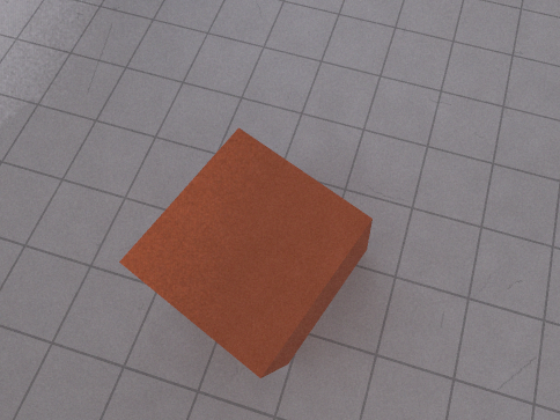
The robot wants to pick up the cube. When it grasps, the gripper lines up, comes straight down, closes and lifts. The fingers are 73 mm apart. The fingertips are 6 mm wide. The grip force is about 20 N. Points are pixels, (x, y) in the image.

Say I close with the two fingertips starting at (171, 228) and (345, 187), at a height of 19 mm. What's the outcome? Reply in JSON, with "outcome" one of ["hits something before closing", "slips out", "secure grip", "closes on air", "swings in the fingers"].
{"outcome": "slips out"}
